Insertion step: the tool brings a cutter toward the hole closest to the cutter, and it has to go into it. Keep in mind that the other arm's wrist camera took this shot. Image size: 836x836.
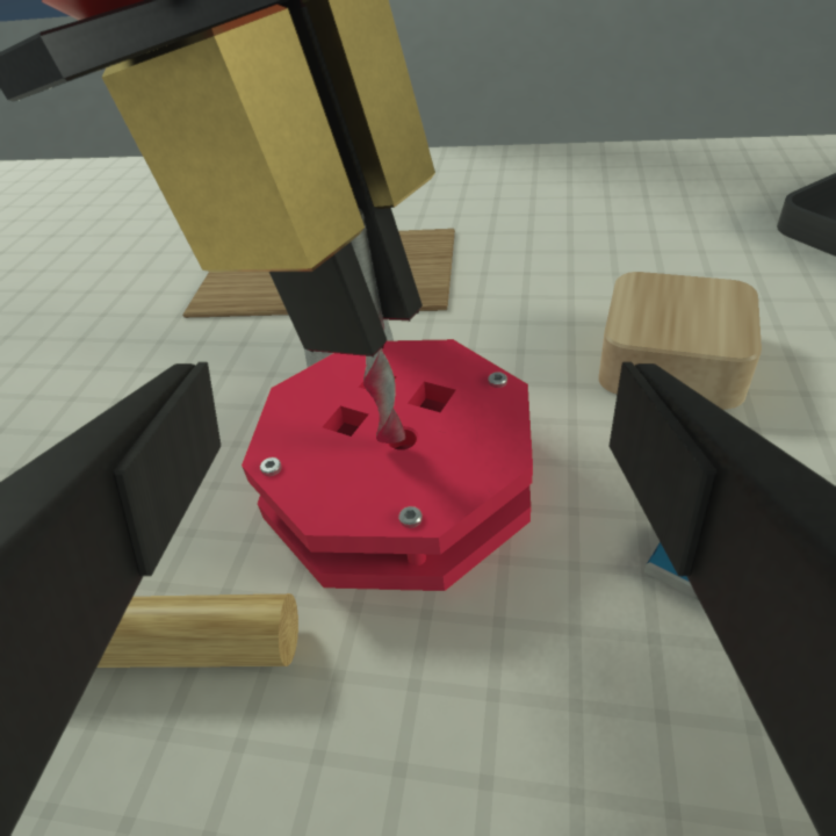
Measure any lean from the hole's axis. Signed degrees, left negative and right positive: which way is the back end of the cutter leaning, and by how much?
-2°

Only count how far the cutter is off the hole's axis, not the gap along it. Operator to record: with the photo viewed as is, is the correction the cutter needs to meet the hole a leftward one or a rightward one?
Rightward

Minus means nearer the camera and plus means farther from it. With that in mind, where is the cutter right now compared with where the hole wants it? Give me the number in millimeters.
-3.0 mm

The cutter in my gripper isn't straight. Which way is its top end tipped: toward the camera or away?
Toward the camera.

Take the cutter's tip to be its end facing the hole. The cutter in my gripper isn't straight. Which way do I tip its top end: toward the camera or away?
Away from the camera.

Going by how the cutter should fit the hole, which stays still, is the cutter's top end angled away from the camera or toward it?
The top end is angled 2 degrees toward the camera.
